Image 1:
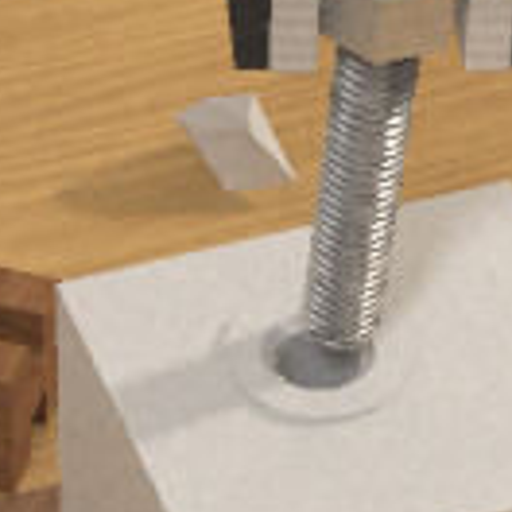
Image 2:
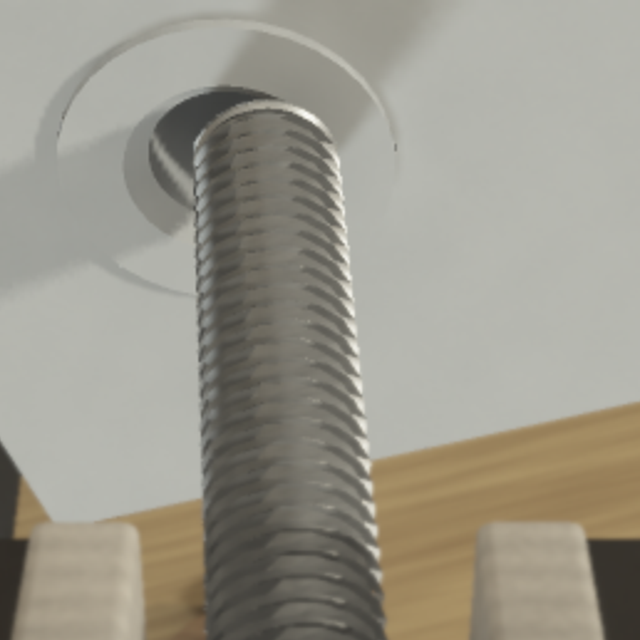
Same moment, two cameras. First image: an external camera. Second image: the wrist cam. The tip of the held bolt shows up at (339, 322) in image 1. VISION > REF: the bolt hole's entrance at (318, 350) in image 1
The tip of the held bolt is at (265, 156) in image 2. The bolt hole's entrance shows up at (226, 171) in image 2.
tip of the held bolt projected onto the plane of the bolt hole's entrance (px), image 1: (338, 334)
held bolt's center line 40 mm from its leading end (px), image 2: (289, 535)
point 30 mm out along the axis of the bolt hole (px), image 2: (215, 437)
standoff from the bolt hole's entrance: 2.4 mm
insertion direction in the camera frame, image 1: [-0.01, 0.73, 0.68]

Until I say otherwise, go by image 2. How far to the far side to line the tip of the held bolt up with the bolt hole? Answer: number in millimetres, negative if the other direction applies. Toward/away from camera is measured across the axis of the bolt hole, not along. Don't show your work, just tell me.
3.6
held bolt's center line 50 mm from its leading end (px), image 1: (377, 58)
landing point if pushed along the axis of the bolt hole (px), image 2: (266, 137)

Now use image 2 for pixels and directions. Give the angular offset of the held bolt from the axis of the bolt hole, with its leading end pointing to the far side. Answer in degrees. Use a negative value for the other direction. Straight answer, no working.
0
